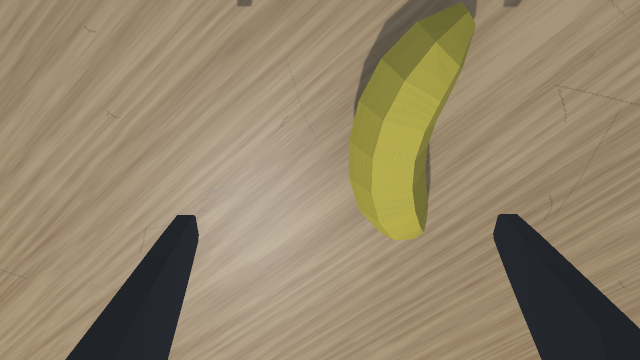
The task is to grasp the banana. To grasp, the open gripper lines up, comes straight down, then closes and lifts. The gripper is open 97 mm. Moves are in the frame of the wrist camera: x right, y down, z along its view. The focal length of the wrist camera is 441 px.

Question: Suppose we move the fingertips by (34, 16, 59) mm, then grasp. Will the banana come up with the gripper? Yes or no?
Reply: No
